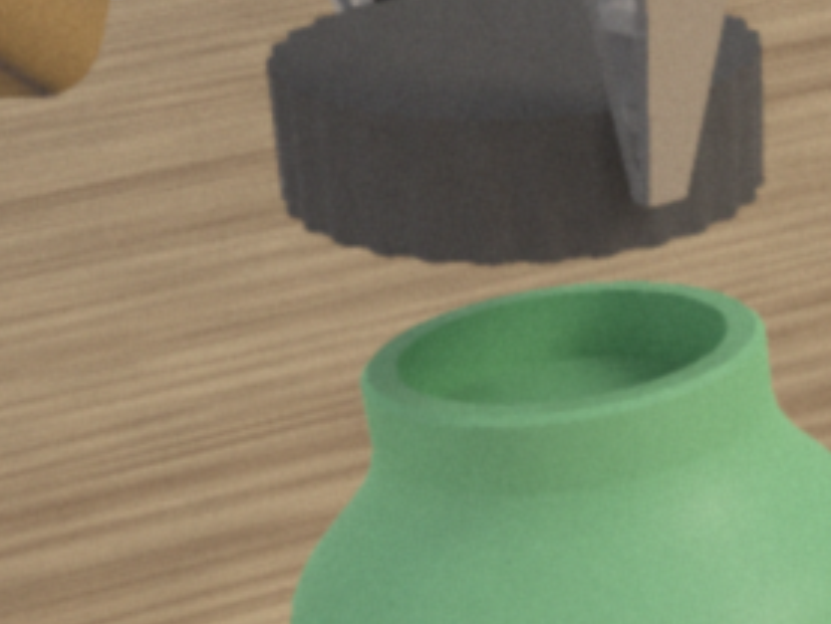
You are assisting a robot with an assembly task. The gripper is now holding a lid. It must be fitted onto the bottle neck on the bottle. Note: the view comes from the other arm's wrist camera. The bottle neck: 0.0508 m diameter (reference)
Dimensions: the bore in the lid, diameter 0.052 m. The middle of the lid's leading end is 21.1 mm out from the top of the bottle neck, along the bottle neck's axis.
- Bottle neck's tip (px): (562, 343)
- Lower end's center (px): (525, 181)
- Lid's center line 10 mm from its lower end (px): (519, 100)
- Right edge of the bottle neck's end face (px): (754, 317)
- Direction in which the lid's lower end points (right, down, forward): [0.00, 0.87, 0.49]
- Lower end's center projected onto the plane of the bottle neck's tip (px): (550, 347)
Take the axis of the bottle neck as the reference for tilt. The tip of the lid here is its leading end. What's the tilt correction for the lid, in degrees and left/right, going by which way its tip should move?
5° right
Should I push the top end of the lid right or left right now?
Left
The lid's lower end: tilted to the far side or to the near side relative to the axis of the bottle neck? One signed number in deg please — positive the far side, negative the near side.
+4
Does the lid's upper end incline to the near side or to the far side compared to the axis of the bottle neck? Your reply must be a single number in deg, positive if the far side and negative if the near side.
-4
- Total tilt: 6°
